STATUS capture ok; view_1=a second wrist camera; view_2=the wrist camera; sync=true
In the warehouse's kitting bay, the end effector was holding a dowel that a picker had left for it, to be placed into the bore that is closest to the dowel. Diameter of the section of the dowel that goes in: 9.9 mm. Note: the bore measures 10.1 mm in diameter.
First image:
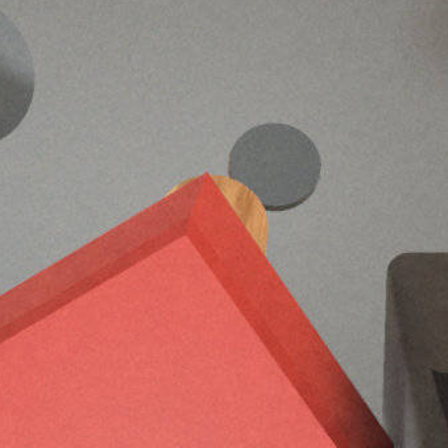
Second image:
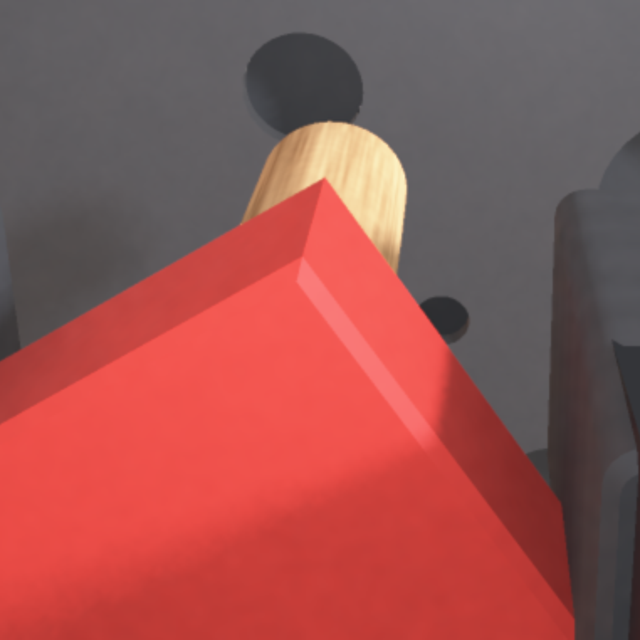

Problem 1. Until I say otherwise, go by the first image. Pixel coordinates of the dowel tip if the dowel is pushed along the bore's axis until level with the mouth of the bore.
(231,163)

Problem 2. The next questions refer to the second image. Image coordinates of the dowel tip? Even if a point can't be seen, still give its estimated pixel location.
(333,188)

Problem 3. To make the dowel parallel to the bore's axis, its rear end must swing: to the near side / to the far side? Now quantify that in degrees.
1° to the near side

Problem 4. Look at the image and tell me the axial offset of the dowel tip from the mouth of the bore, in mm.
17.6

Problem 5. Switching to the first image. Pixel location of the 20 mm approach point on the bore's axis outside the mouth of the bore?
(263,245)

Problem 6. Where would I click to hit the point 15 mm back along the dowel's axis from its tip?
(187,309)

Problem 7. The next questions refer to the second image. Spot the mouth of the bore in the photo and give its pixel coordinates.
(302,90)

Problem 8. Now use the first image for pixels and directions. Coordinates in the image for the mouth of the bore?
(274,167)

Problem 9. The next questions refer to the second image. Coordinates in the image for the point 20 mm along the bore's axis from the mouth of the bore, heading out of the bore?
(259,197)

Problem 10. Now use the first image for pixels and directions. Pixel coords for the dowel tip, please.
(212,228)

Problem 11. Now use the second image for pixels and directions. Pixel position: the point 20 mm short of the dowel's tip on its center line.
(287,369)

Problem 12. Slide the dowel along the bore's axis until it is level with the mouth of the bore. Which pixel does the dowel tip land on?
(358,96)

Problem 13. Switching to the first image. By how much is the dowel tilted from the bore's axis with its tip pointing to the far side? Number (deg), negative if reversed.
1

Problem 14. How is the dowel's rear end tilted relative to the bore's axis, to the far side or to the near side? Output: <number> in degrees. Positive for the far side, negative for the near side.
-1
